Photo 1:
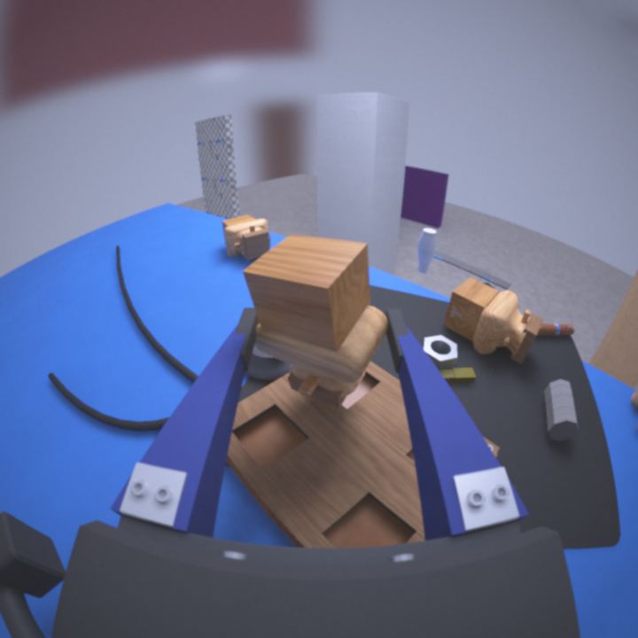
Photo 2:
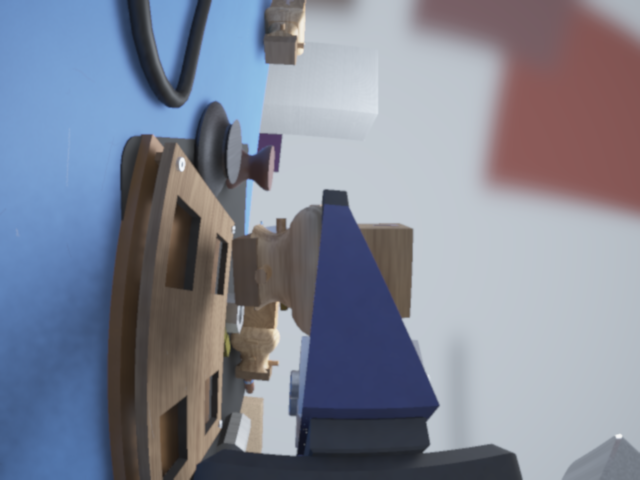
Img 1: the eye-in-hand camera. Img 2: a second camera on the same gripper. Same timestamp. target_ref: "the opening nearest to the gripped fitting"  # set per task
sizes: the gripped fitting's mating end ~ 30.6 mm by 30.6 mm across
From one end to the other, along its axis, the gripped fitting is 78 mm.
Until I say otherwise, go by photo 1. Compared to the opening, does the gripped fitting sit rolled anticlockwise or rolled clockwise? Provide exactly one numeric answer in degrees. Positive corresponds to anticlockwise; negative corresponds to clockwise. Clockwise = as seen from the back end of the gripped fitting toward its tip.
18
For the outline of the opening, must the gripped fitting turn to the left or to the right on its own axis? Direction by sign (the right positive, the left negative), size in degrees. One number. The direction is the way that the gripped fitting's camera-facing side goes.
-18
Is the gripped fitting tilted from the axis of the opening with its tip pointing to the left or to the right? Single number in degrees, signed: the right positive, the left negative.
7
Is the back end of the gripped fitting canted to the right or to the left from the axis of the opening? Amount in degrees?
7° left
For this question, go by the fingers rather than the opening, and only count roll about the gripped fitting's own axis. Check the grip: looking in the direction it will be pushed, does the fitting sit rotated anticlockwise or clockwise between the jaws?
It sits rotated clockwise between the jaws.
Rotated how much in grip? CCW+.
-29°
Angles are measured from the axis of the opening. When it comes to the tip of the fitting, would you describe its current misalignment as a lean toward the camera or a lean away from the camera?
Away
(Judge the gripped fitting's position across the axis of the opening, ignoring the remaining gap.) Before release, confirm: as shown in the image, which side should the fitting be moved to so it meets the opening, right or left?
Right
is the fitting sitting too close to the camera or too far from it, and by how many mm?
too close to the camera, 13 mm
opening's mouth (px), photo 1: (346, 381)
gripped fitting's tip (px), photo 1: (328, 379)
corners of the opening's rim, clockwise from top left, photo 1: (311, 379), (346, 357), (380, 381), (347, 409)
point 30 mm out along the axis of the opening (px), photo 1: (350, 345)
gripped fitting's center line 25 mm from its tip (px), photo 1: (322, 349)
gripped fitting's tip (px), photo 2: (242, 266)
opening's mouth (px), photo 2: (220, 266)
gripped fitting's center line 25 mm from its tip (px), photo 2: (293, 267)
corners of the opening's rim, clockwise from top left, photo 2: (216, 232), (228, 243), (223, 295), (210, 293)
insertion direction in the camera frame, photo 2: [-1.00, -0.07, -0.05]
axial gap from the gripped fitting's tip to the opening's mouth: 15 mm
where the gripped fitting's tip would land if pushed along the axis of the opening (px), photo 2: (212, 263)
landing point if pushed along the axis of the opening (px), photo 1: (327, 396)
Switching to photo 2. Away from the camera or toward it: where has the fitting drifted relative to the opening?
Toward it
